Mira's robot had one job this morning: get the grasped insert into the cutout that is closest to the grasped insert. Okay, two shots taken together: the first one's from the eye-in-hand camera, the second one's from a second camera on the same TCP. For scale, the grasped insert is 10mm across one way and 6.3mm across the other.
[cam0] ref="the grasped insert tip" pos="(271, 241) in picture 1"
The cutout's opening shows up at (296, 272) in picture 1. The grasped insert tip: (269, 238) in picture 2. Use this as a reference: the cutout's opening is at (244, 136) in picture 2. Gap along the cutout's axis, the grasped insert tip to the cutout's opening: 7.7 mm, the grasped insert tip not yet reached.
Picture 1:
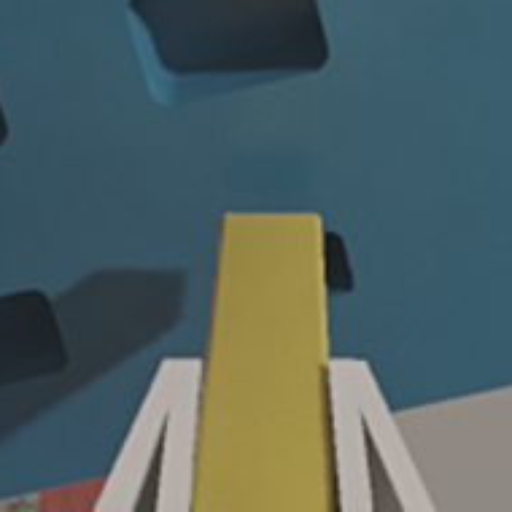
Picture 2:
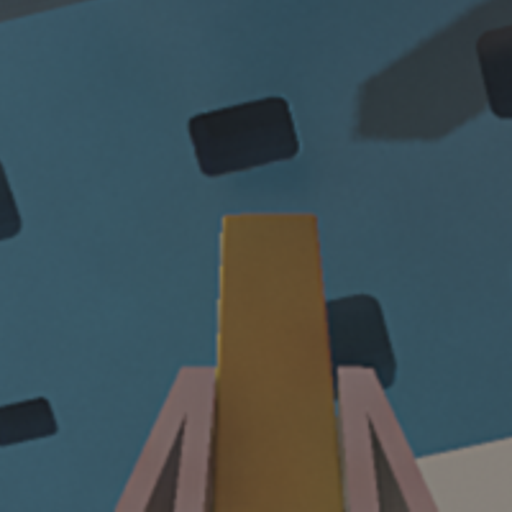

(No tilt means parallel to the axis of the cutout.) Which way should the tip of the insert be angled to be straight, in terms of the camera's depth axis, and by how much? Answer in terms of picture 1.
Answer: Toward the camera, 3°
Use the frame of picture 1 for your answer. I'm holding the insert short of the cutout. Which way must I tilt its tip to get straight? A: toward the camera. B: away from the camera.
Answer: A
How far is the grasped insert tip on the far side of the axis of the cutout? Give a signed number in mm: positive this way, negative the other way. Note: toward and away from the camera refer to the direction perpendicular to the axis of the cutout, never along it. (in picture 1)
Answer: -8
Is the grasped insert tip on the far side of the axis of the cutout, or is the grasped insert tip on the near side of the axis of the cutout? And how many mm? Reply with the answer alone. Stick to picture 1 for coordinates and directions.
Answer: 8 mm to the near side
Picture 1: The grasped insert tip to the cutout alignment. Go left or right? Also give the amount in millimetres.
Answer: 3 mm right
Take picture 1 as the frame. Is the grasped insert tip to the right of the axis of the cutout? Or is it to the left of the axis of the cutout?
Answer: Left
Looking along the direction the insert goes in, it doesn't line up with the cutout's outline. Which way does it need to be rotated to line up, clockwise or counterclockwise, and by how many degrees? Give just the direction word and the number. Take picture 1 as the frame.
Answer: counterclockwise 15
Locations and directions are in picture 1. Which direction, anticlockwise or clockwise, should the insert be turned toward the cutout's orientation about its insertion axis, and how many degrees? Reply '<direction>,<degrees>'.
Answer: anticlockwise,15
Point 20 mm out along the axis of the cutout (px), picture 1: (301, 388)
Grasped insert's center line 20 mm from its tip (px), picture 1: (267, 350)
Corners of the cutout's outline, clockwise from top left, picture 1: (236, 253), (339, 229), (356, 291), (255, 314)
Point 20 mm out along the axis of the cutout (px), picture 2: (239, 228)
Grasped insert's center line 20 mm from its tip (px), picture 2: (273, 362)
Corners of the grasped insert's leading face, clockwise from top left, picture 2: (222, 213), (317, 212), (316, 264), (223, 265)
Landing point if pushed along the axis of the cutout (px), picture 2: (270, 203)
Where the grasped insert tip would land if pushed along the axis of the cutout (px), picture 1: (270, 204)
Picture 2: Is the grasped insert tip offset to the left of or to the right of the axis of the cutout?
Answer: Right
